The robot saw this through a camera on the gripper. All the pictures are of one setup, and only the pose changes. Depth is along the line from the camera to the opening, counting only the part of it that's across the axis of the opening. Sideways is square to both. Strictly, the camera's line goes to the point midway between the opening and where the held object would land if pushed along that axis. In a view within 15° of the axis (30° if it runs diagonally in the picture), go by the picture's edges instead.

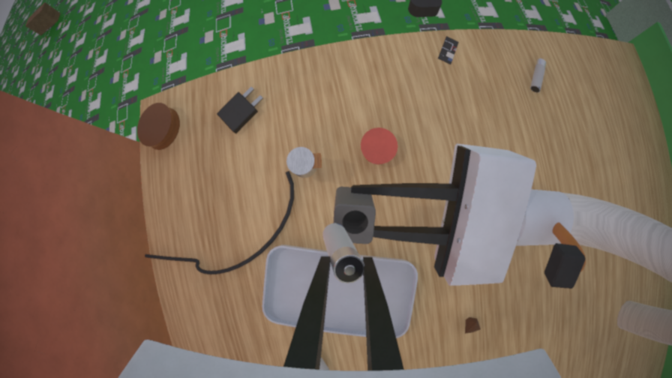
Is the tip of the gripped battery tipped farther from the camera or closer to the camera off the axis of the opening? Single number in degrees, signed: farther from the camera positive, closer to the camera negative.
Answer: 8
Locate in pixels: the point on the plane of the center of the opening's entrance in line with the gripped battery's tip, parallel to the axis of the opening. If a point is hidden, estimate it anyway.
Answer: [334, 228]
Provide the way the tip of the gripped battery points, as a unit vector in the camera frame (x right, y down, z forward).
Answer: [-0.14, -0.17, 0.98]

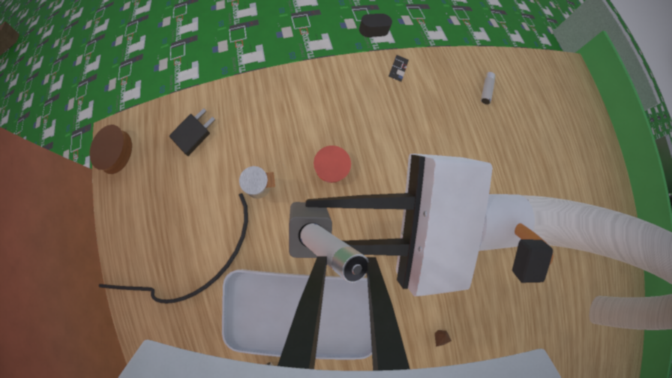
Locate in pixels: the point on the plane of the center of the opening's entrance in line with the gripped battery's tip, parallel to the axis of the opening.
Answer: [311, 233]
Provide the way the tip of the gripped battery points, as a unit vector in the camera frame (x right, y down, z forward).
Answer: [-0.47, -0.17, 0.87]

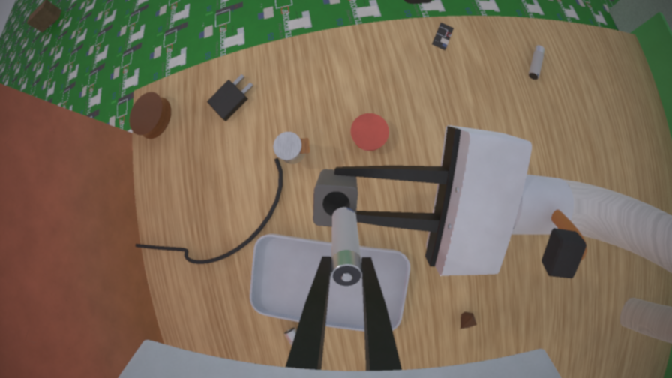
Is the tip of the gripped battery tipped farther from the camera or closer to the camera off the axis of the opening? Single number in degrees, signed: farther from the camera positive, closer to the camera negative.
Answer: -8
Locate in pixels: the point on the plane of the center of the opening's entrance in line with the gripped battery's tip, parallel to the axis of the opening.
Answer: [344, 215]
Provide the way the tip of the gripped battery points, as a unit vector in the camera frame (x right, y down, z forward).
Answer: [0.00, -0.44, 0.90]

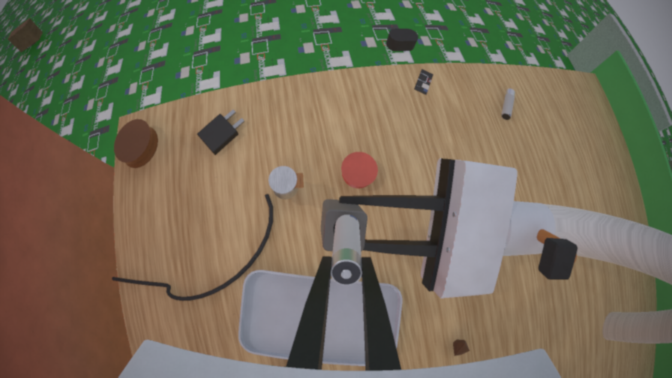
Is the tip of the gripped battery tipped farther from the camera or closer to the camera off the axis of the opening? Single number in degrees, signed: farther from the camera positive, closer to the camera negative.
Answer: -7
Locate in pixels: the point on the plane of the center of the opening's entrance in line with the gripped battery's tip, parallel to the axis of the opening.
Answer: [346, 224]
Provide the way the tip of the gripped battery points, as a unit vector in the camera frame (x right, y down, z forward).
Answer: [0.04, -0.31, 0.95]

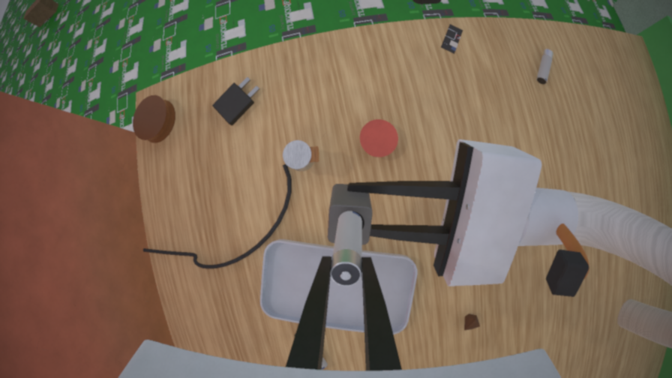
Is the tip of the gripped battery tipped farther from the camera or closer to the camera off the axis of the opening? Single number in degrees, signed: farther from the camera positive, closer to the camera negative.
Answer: -1
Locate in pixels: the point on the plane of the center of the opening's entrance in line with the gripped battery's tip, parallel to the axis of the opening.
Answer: [349, 220]
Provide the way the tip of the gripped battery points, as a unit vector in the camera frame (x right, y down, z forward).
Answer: [0.08, -0.38, 0.92]

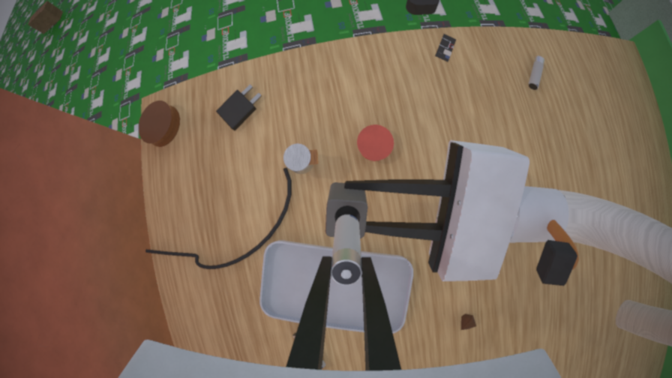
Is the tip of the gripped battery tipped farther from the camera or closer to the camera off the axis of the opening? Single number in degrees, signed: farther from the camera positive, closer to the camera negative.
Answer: 0
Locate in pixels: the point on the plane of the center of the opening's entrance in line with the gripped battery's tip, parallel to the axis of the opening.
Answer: [347, 217]
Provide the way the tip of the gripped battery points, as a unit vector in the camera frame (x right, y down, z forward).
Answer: [0.04, -0.31, 0.95]

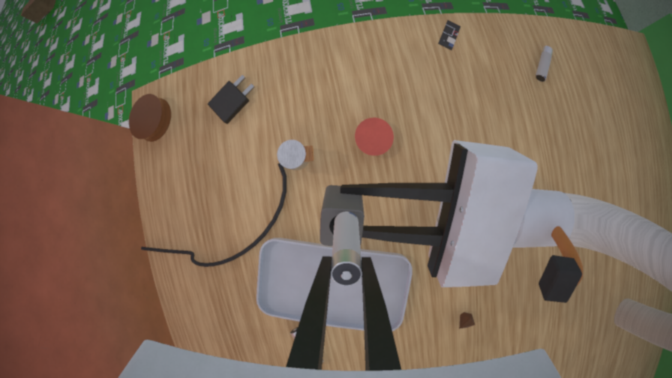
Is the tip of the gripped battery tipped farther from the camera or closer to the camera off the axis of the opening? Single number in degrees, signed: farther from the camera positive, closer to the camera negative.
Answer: 1
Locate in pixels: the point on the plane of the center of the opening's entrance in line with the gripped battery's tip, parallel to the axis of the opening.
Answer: [346, 221]
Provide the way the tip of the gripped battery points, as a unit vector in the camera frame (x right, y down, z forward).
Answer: [0.03, -0.37, 0.93]
